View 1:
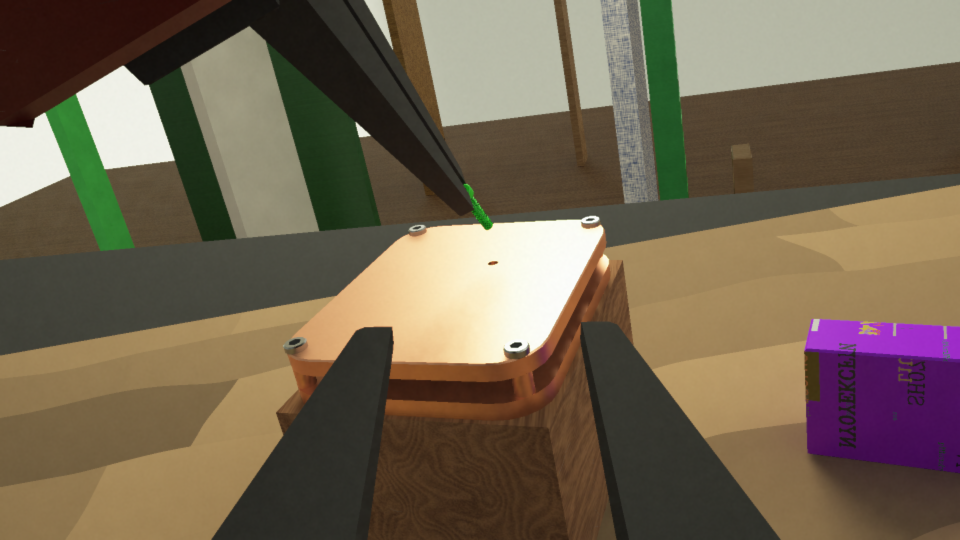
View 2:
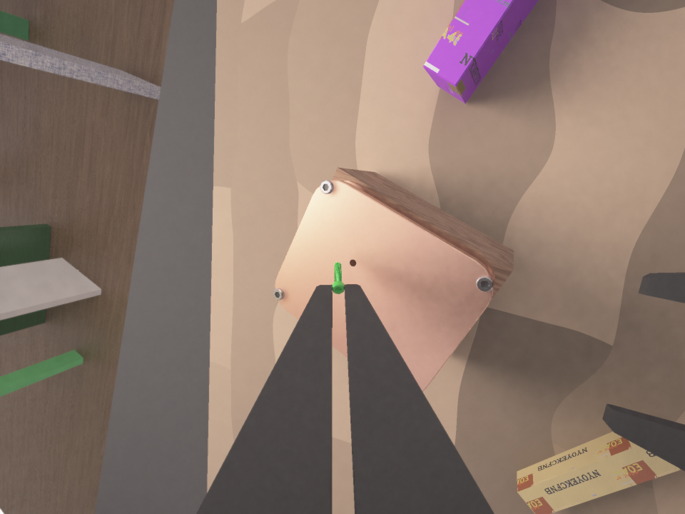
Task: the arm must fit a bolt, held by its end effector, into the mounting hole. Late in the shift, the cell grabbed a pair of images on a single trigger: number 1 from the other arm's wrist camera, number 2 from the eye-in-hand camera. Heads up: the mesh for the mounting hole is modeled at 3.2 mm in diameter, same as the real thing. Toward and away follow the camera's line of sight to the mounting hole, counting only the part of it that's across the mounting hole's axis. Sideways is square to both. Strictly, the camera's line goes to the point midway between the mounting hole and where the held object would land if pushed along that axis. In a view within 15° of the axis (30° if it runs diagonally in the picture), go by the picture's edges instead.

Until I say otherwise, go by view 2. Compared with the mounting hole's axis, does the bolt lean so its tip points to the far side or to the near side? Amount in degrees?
16° to the far side
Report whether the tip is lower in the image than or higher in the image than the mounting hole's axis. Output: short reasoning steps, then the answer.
Tip at (337, 264), mounting hole at (352, 263)
Gap along the axis ≈ 10.5 mm
Pushed straight in, it lands at (348, 260)
Its miss has a component of 4.2 px toward the top of the picture
Scale that way ≈ 2.27 px/mm
Offset = 4.2 / 2.27 = 1.9 mm
Answer: higher
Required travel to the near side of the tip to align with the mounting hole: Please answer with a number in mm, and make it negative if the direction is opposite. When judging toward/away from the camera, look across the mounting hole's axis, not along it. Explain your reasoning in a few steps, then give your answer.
View 2: tip at (337, 264), mounting hole at (352, 263)
View 1: tip at (488, 226), mounting hole at (493, 263)
Let g be the gap along the axis, d the offset away from view 2's camera, and s the offset downward in view 2
s ≈ -1.8 mm
In view 2 it looks 6.0 mm out along the axis: 0.45 g + 0.89 d + 0.01 s = 6.0
In view 1 it looks 10.5 mm out along the axis: 0.92 g + 0.33 d - 0.2 s = 10.5
Solving: g = 10.5 mm, d = 1.5 mm
Answer: 1.5
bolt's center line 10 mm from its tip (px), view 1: (473, 206)
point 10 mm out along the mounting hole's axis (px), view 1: (486, 231)
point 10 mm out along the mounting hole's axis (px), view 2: (342, 267)
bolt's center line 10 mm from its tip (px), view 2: (338, 278)
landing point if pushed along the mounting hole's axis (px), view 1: (495, 259)
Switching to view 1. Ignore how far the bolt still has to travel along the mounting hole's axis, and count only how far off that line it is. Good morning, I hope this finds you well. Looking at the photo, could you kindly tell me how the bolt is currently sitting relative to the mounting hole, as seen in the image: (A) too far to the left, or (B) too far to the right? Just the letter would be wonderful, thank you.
B
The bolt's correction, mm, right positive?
-0.8 mm
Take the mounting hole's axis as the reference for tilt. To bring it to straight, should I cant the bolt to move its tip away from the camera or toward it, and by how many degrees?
Tip toward the camera, 29°
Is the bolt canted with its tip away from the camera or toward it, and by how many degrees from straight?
Tip away from the camera, 29°
